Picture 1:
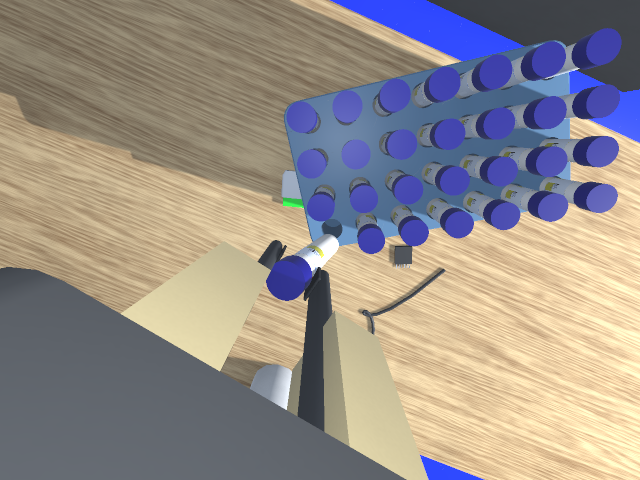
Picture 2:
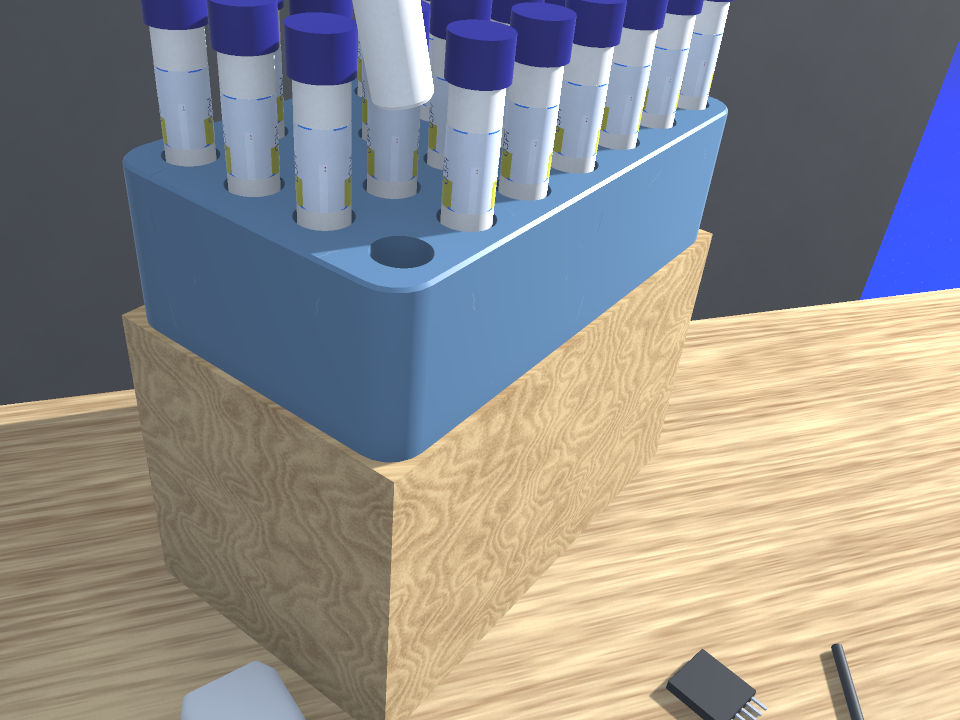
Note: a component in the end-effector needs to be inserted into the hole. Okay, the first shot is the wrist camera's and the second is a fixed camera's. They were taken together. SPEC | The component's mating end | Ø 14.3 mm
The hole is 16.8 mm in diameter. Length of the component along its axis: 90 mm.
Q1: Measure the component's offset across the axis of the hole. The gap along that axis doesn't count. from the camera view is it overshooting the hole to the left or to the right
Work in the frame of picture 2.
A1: to the left
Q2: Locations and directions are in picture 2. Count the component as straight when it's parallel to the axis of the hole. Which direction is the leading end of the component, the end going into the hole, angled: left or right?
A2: right
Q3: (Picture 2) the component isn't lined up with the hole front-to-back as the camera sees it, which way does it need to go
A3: back, away from the camera
